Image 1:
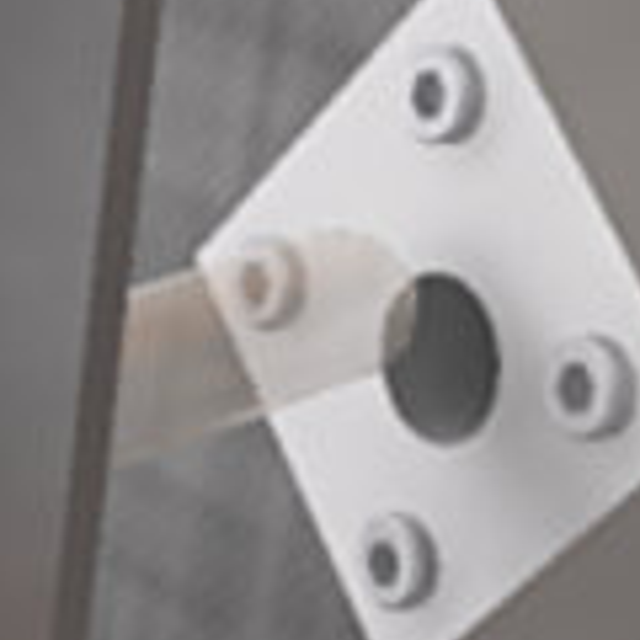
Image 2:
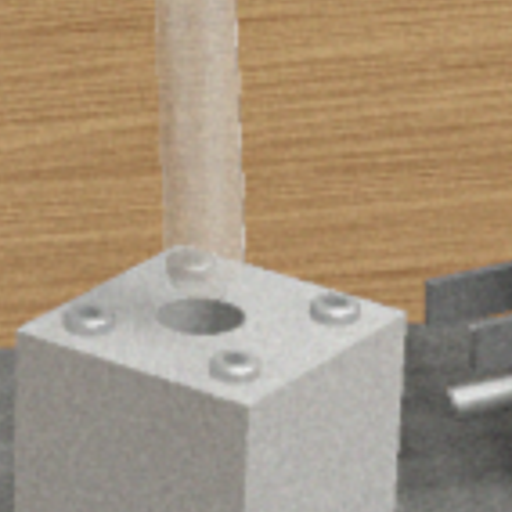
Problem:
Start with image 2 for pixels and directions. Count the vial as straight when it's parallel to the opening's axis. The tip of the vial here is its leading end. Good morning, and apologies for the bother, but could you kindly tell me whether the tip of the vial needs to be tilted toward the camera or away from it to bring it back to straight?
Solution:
Away
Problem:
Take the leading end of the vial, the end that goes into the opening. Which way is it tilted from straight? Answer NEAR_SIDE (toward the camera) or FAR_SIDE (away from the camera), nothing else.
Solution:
NEAR_SIDE
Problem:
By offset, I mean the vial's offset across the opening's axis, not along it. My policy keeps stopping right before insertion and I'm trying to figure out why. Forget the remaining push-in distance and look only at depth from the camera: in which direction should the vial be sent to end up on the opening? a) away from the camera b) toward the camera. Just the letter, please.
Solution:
a
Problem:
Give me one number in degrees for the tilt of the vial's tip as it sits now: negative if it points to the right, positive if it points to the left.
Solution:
-4°
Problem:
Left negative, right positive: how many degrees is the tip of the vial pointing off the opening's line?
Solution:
4°
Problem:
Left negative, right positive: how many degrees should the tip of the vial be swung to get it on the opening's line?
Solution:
-4°
